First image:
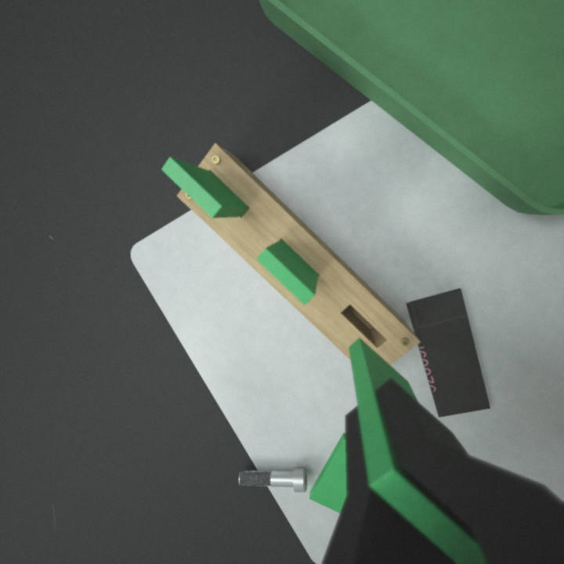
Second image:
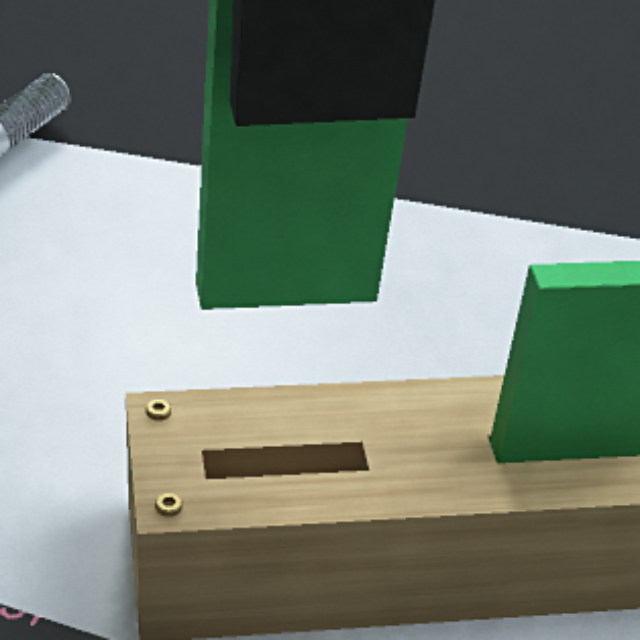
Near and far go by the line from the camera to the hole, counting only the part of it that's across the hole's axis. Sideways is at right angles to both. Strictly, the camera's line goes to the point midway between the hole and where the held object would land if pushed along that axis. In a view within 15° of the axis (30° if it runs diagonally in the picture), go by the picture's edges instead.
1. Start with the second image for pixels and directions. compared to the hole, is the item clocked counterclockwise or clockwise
counterclockwise
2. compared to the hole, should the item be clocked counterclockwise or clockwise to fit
clockwise
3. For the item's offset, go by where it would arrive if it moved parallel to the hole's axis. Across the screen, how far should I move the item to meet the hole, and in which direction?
2.0 mm to the right
